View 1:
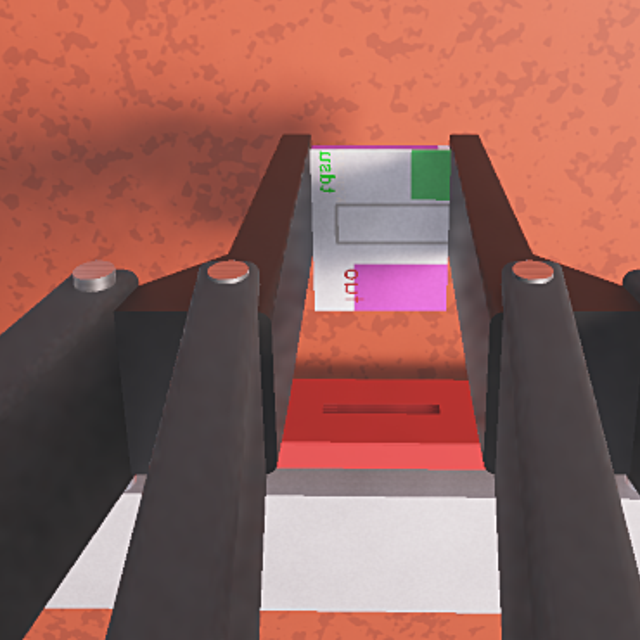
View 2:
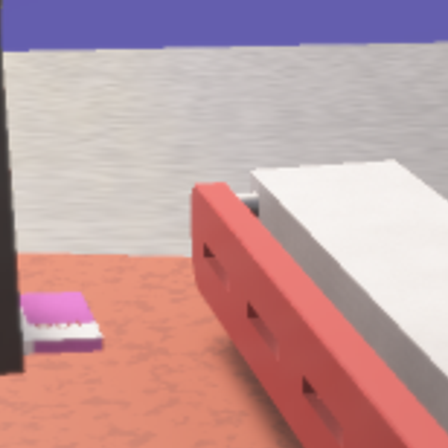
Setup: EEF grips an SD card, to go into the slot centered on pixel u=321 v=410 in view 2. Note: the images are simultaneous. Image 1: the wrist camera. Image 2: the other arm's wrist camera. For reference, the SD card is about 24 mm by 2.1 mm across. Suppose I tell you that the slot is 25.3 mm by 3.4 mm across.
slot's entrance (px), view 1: (381, 408)
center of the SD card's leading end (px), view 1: (380, 308)
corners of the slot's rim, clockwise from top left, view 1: (323, 403), (439, 404), (440, 414), (322, 413)
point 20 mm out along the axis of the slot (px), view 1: (381, 327)
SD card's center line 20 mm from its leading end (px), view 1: (380, 210)
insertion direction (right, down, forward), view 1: [0.00, 0.95, 0.31]
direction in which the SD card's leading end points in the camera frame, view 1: [0.00, 0.94, 0.35]
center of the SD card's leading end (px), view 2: (92, 320)
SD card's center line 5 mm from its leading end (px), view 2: (58, 321)
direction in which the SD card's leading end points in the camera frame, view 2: [0.98, -0.07, 0.19]
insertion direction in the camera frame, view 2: [0.98, -0.11, 0.18]
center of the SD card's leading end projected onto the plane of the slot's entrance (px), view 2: (321, 301)
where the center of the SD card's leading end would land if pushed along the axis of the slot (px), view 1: (380, 463)

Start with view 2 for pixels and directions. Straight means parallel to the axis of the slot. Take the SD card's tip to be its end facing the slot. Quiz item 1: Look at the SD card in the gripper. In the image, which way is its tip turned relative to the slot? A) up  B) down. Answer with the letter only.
B

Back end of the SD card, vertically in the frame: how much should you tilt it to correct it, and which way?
2°, down

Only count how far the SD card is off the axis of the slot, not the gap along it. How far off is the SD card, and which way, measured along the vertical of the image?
16.4 mm toward the top

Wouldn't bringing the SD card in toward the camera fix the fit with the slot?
No

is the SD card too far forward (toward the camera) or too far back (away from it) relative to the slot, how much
too far forward, 5.6 mm

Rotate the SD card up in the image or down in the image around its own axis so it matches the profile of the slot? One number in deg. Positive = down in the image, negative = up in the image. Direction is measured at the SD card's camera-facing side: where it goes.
1
